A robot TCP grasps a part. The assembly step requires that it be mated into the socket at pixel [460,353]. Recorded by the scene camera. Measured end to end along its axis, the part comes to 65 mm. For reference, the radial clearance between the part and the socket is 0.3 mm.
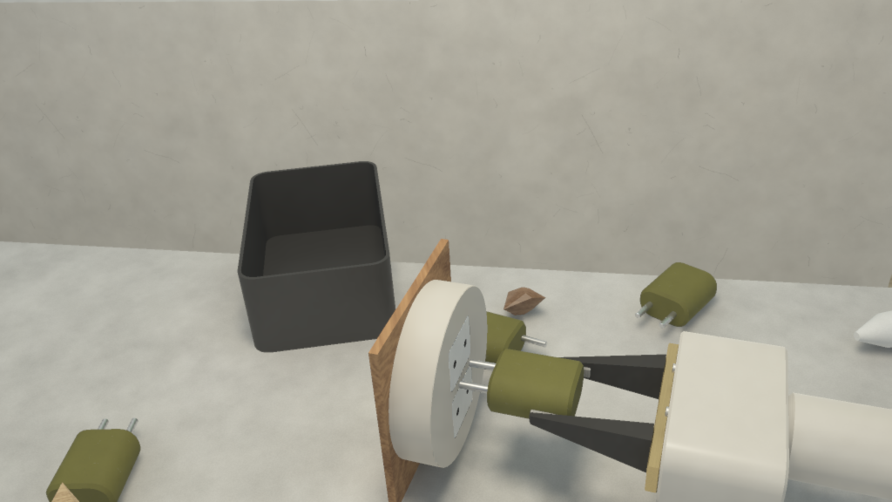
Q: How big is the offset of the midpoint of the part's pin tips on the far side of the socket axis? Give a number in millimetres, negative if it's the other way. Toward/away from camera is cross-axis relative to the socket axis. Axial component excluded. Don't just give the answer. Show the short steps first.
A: Leading end at (464, 373), socket at (460, 353)
Gap along the axis ≈ 2.4 mm
Pushed straight in, it lands at (460, 372)
Its miss has a component of 3.8 px farther from the camera
Scale that way ≈ 0.46 px/mm
Offset = 3.8 / 0.46 = 8.3 mm
Final answer: +8.3
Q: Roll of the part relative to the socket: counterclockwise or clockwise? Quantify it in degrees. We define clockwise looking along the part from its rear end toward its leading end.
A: 0°
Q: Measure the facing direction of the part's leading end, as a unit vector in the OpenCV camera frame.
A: [-0.95, -0.13, 0.30]
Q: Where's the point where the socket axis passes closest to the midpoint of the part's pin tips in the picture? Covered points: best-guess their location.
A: (464, 354)
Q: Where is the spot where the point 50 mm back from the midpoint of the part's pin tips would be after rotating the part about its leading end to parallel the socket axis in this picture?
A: (551, 389)
